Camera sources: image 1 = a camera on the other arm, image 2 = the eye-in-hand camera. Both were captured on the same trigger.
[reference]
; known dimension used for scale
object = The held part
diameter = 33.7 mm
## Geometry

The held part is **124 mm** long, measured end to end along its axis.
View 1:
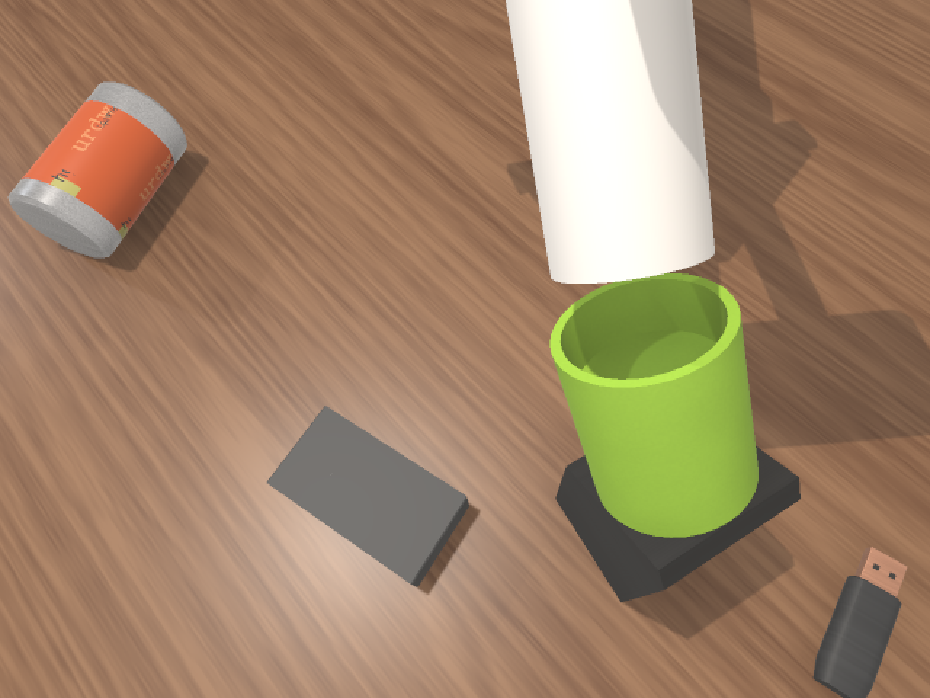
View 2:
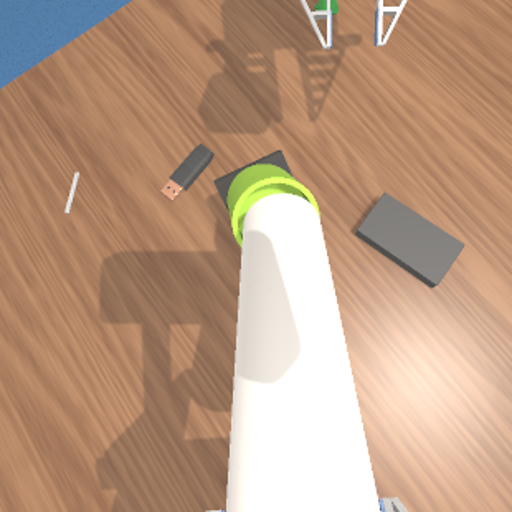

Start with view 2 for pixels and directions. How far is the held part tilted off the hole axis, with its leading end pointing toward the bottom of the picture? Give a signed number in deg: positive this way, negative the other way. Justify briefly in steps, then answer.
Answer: Leading end at (281, 226)
50 mm back along its center line: (287, 310)
If it were straight, that would be at (307, 267)
The difference has a component of 45.8 px toward the bottom of the picture
At about 2.79 px/mm, that's 45.8 / 2.79 = 16.4 mm
Its tail end leans asin(16.4 / 50) = 19° that way, so its leading end points toward the top of the picture
So: -19

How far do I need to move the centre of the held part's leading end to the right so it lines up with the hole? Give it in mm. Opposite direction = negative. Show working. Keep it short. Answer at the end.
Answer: Leading end at (281, 226), hole at (276, 221)
Gap along the axis ≈ 17.7 mm
Pushed straight in, it lands at (275, 216)
Its miss has a component of 1.0 px to the left
Scale that way ≈ 2.06 px/mm
Offset = 1.0 / 2.06 = 0.5 mm
So: 0.5

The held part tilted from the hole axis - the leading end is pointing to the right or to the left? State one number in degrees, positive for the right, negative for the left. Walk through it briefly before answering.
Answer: Leading end at (281, 226)
50 mm back along its center line: (287, 310)
If it were straight, that would be at (307, 267)
The difference has a component of 17.5 px to the left
At about 2.96 px/mm, that's 17.5 / 2.96 = 5.9 mm
Its tail end leans asin(5.9 / 50) = 7° that way, so its leading end points to the right
So: 7

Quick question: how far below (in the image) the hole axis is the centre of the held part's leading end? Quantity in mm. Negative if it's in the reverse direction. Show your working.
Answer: Leading end at (281, 226), hole at (276, 221)
Gap along the axis ≈ 17.7 mm
Pushed straight in, it lands at (275, 216)
Its miss has a component of 4.7 px toward the top of the picture
Scale that way ≈ 2.02 px/mm
Offset = 4.7 / 2.02 = 2.3 mm
So: -2.3
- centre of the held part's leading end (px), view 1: (630, 263)
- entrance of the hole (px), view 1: (640, 324)
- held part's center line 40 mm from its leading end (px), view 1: (603, 61)
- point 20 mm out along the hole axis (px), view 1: (623, 249)
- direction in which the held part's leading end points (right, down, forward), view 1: [0.19, 0.95, 0.26]
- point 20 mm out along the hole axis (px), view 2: (283, 233)
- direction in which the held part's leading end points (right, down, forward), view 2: [-0.04, -0.55, 0.83]
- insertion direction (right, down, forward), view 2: [-0.17, -0.24, 0.96]
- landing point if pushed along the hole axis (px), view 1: (644, 329)
